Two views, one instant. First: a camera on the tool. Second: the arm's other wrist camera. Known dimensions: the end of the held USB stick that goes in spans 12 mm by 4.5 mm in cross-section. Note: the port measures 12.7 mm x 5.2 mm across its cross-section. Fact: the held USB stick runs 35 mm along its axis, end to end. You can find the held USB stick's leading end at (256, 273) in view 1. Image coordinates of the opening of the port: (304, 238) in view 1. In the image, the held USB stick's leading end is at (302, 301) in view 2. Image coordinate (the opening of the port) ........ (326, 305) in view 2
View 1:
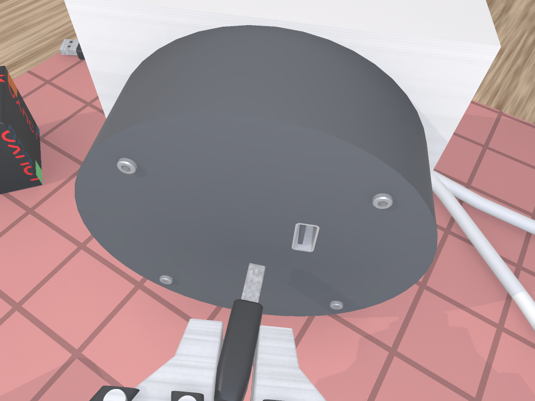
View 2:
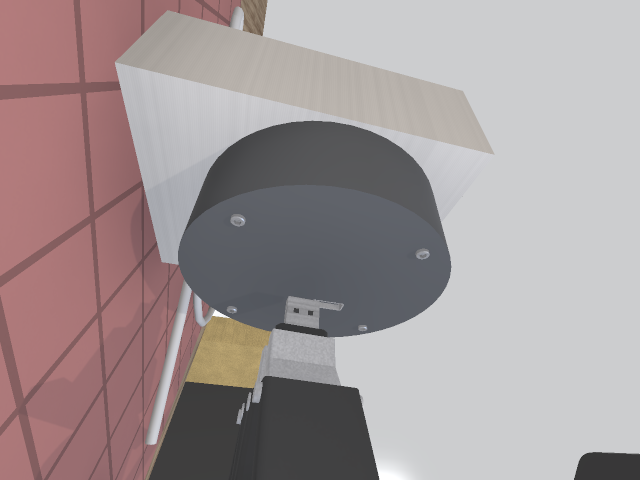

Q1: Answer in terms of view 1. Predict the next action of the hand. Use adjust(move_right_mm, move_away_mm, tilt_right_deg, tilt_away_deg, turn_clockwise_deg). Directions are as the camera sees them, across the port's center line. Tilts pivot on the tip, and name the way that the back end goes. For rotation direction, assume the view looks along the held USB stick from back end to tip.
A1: adjust(12.0, -12.2, 2, 0, -3)
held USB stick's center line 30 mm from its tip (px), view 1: (232, 383)
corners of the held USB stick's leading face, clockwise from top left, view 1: (249, 262), (265, 265), (262, 284), (247, 280)
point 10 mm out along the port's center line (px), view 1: (301, 271)
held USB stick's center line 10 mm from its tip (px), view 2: (301, 325)
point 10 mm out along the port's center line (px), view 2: (326, 327)
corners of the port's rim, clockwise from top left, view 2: (313, 300), (343, 304), (339, 310), (310, 305)
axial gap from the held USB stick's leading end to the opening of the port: 6 mm
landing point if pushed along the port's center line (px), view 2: (304, 286)
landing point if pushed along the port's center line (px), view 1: (259, 253)
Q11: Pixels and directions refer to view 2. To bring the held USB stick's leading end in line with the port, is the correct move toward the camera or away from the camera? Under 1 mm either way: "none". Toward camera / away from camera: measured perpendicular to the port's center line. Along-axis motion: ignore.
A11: away
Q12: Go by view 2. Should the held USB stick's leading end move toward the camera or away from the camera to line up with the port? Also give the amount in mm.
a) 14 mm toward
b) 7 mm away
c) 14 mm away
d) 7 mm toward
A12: c
